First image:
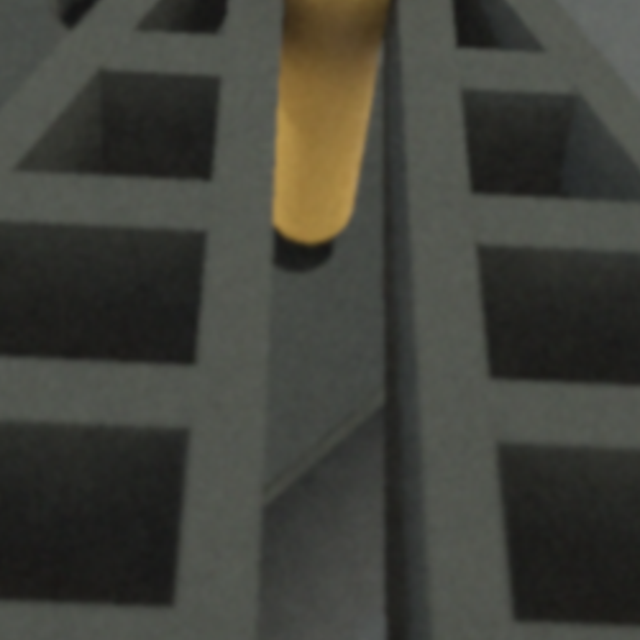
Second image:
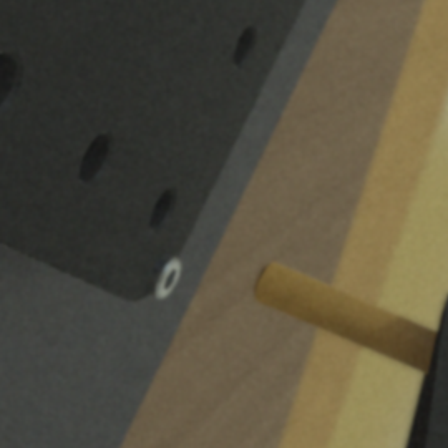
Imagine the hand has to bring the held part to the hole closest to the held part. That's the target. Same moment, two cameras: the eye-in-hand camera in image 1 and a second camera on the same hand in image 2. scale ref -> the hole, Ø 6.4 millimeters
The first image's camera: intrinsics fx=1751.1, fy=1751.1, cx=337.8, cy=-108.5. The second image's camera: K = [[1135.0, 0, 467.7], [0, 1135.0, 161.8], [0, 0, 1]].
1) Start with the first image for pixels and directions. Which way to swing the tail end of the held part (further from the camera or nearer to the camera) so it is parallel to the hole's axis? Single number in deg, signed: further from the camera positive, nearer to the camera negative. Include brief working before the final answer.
If it were straight, the held part would be seen about 22° from end-on
It's seen about 22° from end-on
Its tail end leans 22 - 22 = 0°
So: 0
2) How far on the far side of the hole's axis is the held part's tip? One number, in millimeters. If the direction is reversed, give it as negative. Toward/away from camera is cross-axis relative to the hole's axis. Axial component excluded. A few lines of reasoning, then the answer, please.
The first image: tip at x=309, y=205, hole at x=297, y=233
The second image: tip at x=261, y=279, hole at x=163, y=209
Let g be the gap along the axis, d the offset away from the first image's camera, and s the offset to the right in the first image
s ≈ 0.6 mm
In the first image it looks 2.0 mm out along the axis: 0.37 g + 0.93 d - 0.01 s = 2.0
In the second image it looks 16.0 mm out along the axis: 0.93 g + 0.28 d + 0.22 s = 16.0
Solving: g = 18.6 mm, d = -5.3 mm
So: -5.3
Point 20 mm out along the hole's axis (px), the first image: x=310, y=127
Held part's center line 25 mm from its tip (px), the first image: x=330, y=37
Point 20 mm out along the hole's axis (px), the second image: x=287, y=262
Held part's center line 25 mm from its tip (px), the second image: x=425, y=349
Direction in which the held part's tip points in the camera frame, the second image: [-0.92, -0.37, 0.14]
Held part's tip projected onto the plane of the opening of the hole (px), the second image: x=143, y=229
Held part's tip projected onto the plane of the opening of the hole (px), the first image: x=297, y=296
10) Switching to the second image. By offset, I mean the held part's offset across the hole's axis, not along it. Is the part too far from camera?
No
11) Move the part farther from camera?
Yes
